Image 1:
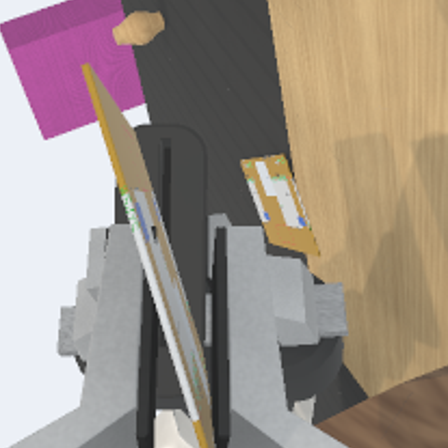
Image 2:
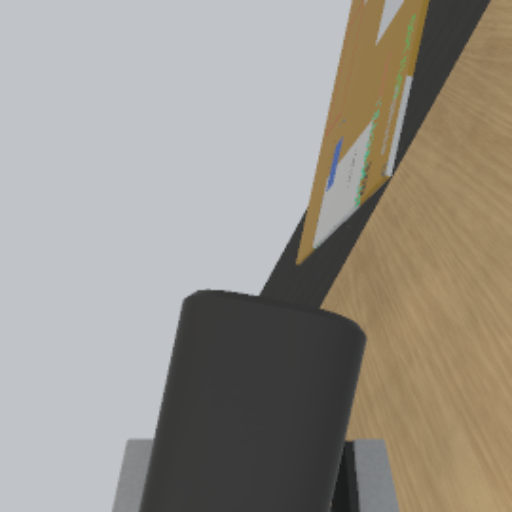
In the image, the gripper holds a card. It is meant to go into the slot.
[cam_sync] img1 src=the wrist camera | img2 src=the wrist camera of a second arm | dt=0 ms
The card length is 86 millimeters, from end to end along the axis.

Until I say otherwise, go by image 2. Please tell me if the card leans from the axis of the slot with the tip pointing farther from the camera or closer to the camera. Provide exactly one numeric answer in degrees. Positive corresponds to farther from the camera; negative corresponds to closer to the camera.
0.0
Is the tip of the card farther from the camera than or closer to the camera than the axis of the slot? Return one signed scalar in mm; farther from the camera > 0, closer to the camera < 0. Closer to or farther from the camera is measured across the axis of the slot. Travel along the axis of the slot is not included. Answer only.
1.6
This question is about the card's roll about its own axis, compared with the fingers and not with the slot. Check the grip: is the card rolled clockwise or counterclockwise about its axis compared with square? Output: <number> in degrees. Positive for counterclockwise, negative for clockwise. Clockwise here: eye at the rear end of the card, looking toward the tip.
17.8
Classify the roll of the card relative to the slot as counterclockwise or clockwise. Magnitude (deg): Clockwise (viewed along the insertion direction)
17.7° counterclockwise
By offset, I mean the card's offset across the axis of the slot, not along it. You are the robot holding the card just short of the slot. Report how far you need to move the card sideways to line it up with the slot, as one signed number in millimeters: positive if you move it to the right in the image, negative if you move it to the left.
-1.2 mm
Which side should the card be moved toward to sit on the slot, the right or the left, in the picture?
left
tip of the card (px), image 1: (167, 243)
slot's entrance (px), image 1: (164, 243)
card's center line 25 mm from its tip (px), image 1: (165, 252)
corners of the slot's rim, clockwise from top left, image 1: (160, 138), (170, 138), (168, 347), (158, 347)
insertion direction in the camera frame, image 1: [-0.01, -0.05, 1.00]
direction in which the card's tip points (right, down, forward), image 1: [-0.01, -0.05, 1.00]
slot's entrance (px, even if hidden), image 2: (299, 354)
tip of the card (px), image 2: (332, 231)
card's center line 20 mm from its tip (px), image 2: (355, 124)
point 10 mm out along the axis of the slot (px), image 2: (310, 300)
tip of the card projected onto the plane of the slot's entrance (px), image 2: (305, 356)
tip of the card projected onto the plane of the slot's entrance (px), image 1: (168, 237)
